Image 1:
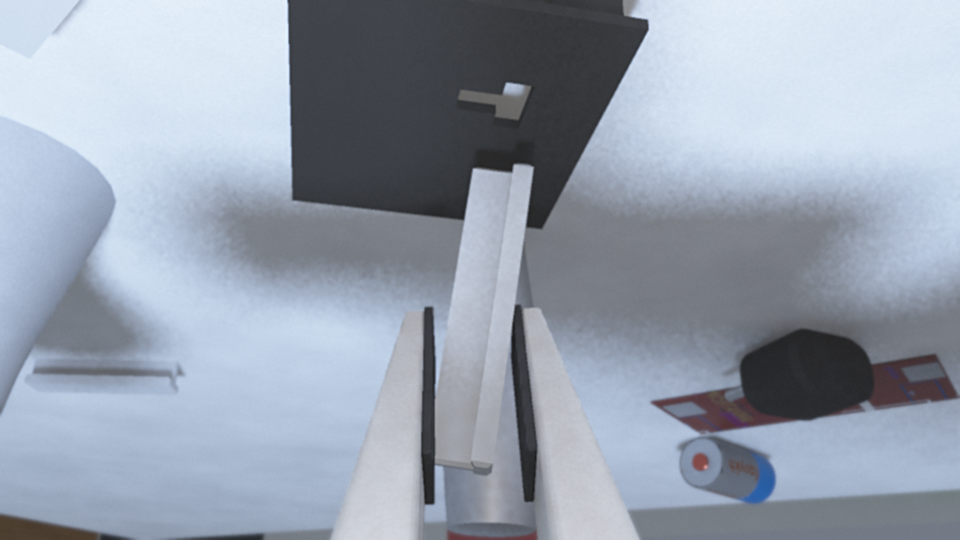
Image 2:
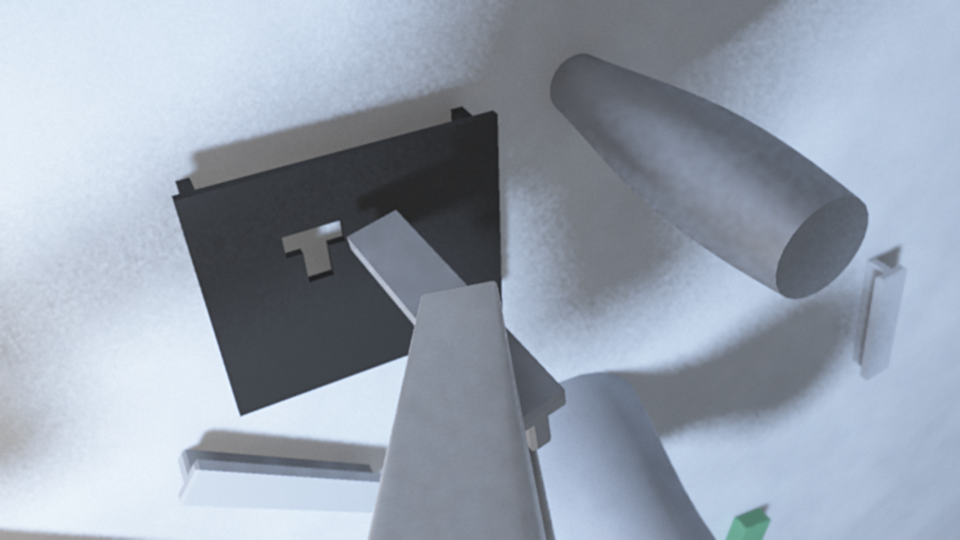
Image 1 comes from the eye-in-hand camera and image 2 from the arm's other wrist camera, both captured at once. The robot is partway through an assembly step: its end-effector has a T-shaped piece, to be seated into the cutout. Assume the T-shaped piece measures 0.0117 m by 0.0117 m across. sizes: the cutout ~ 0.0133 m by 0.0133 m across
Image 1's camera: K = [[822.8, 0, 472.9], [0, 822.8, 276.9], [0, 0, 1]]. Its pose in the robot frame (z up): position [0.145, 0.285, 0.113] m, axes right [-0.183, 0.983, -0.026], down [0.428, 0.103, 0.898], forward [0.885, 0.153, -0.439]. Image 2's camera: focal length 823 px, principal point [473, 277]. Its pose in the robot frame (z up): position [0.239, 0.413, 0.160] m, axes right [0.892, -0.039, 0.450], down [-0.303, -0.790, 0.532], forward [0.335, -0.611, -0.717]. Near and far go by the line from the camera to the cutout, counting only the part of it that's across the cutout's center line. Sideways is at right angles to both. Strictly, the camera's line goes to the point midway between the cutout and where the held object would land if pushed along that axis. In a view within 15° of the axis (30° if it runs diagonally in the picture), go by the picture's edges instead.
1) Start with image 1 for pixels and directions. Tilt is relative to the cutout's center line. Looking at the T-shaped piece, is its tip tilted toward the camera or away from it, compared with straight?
toward
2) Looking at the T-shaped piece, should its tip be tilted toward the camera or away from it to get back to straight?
away
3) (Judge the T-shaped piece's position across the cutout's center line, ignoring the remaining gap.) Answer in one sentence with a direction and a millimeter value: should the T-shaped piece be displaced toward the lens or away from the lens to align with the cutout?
It should be displaced 12 mm toward the lens.
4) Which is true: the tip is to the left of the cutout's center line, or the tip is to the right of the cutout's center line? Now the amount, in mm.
right, 2 mm
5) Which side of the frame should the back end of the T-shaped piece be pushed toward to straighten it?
Right
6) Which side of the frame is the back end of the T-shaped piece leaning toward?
Left
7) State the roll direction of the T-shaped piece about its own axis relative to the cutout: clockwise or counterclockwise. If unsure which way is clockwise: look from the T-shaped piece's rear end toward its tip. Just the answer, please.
counterclockwise
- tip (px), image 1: [502, 173]
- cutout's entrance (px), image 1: [492, 104]
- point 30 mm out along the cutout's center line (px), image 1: [489, 241]
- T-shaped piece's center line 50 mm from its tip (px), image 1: [465, 420]
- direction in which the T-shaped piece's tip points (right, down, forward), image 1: [0.15, -0.93, 0.35]
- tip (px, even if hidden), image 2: [376, 240]
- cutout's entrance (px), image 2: [317, 254]
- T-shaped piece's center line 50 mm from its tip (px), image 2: [513, 397]
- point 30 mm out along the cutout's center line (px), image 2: [366, 334]
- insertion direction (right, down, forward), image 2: [-0.45, -0.53, 0.72]
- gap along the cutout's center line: 8 mm
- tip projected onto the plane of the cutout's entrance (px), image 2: [362, 222]
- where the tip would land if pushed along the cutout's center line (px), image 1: [503, 140]
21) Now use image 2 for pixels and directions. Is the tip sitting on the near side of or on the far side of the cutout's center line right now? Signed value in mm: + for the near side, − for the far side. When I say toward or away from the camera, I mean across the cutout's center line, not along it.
1
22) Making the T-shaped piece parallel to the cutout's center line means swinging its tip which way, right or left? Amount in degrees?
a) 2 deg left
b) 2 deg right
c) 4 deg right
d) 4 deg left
c
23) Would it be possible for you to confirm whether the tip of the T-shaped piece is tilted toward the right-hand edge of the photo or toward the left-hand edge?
It is tilted toward the left-hand edge.
